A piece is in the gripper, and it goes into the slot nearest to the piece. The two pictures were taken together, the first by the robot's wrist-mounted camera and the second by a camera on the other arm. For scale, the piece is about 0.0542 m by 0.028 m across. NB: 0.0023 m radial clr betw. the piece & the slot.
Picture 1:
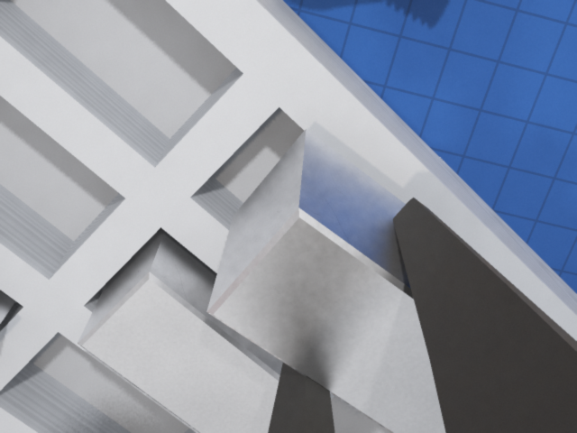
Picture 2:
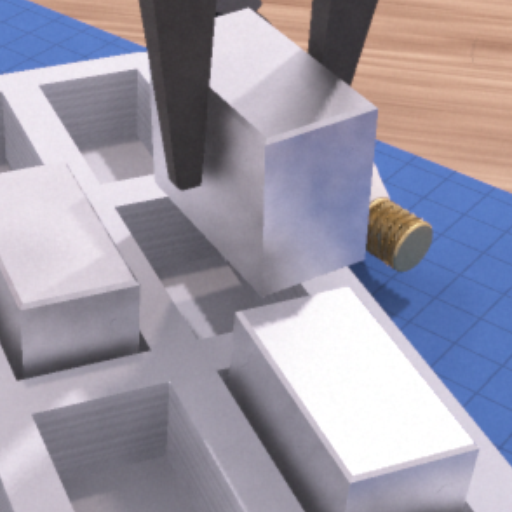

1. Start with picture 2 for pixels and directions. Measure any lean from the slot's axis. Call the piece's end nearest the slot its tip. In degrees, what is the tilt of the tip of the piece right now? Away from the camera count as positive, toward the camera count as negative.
+2°

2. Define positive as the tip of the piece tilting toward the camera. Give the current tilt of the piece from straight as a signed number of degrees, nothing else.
-2

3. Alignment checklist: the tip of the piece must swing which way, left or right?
left

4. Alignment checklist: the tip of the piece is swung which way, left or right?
right

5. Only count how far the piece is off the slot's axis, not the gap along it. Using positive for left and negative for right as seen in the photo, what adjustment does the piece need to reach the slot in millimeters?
+9.8 mm

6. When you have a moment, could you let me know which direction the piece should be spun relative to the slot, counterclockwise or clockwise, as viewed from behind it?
Clockwise

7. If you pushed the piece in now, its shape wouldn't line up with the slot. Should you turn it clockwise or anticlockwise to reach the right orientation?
Turn it clockwise.

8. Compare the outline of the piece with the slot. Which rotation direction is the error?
Counterclockwise
